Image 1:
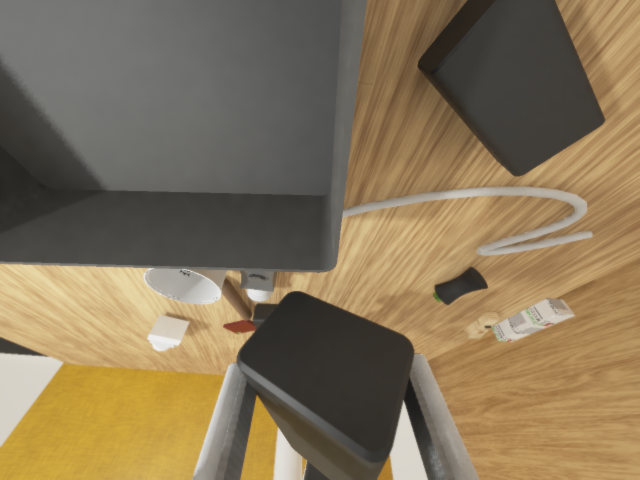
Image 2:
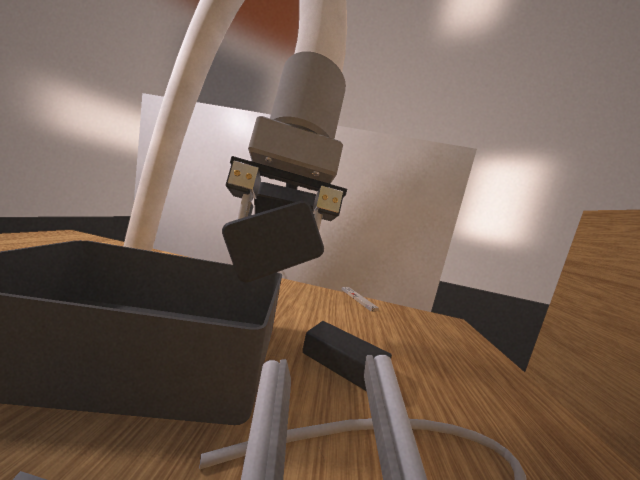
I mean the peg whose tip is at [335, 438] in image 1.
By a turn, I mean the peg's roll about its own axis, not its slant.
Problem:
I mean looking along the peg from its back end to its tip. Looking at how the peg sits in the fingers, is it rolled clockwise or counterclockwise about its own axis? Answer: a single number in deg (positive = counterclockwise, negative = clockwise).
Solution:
-32

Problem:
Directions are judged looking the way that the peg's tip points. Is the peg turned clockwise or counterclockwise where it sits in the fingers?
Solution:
clockwise

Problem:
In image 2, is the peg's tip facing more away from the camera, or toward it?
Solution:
toward

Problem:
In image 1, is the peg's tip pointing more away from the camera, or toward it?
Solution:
away
